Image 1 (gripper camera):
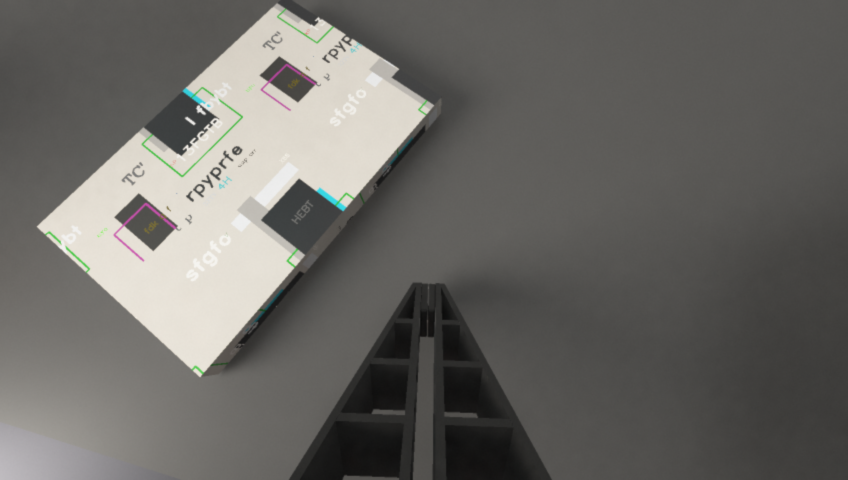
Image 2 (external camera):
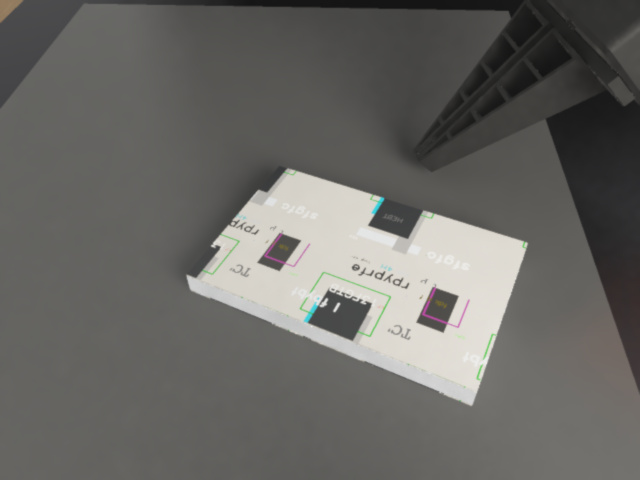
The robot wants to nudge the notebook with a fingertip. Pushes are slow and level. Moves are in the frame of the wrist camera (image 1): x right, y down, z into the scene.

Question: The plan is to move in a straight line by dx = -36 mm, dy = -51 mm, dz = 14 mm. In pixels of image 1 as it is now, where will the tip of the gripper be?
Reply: [336, 161]

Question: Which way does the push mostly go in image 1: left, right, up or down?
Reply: up

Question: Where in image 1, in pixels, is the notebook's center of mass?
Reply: [255, 165]

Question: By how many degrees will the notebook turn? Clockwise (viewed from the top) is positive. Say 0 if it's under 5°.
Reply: -15
